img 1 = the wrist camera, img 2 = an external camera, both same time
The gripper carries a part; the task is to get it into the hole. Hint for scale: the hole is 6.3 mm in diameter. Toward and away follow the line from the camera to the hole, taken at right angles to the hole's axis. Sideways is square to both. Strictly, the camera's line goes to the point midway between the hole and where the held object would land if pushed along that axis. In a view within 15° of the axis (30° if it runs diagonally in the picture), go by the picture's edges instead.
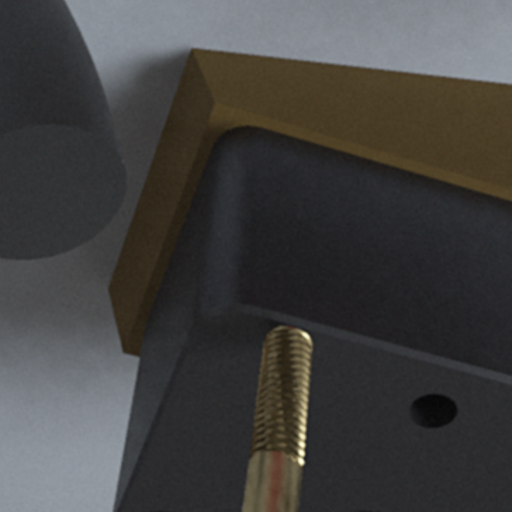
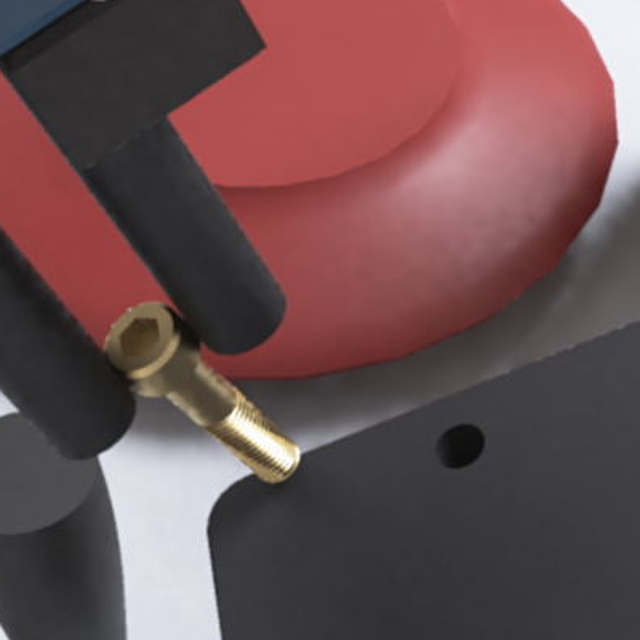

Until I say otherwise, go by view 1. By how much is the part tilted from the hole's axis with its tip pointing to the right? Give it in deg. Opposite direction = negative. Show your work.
Tip at (288, 341)
20 mm back along its center line: (272, 496)
If it were straight, that would be at (288, 486)
The difference has a component of 18.0 px to the left
At about 9.52 px/mm, that's 18.0 / 9.52 = 1.9 mm
Its rear end leans asin(1.9 / 20) = 5° that way, so its tip points to the right
Answer: +5
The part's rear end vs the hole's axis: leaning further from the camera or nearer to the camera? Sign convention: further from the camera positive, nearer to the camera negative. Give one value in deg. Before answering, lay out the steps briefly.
Tip at (288, 341)
20 mm back along its center line: (272, 496)
If it were straight, that would be at (288, 486)
The difference has a component of 11.0 px further from the camera
At about 6.6 px/mm, that's 11.0 / 6.6 = 1.7 mm
Its rear end leans asin(1.7 / 20) = 5° that way, so its tip points nearer to the camera
Answer: +5
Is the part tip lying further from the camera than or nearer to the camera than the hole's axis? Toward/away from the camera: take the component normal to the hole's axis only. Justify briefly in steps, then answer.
View 1: tip at (288, 341), hole at (433, 411)
View 2: tip at (278, 461), hole at (460, 446)
Let g be the gap along the axis, d the offset away from view 1's camera, and s the offset to the right in view 1
s ≈ -17.3 mm
In view 1 it looks -9.5 mm out along the axis: 0.75 g + 0.65 d + 0.05 s = -9.5
In view 2 it looks 10.7 mm out along the axis: 0.62 g - 0.78 d + 0.13 s = 10.7
Solving: g = 1.7 mm, d = -15.2 mm
Answer: nearer
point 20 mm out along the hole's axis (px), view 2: (398, 352)
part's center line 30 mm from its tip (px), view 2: (156, 351)
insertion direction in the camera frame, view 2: [0.34, 0.56, 0.76]
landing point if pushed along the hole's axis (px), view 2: (284, 468)
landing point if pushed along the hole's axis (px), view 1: (288, 331)
